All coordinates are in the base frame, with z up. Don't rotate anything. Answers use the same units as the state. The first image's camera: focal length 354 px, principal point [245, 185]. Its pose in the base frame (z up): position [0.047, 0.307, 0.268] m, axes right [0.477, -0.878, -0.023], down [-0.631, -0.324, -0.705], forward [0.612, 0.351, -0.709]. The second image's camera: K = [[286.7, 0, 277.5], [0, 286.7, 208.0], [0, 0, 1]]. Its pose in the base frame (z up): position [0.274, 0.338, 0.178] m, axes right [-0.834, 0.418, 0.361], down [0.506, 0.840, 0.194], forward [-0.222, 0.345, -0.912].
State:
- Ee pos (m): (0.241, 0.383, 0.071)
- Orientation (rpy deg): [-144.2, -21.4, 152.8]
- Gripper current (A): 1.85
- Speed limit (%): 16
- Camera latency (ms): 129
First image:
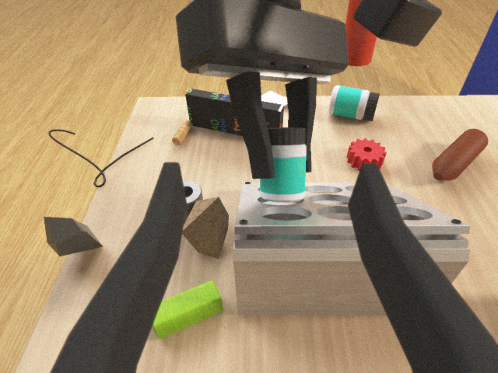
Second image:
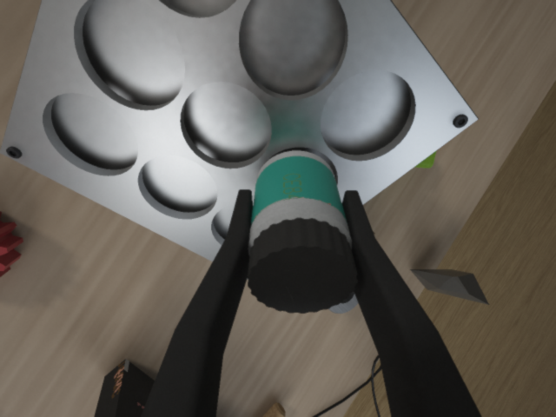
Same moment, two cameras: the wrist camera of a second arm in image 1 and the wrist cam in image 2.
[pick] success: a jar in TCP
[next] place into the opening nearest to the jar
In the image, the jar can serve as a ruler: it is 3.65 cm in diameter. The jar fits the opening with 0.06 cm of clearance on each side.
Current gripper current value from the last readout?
1.85 A
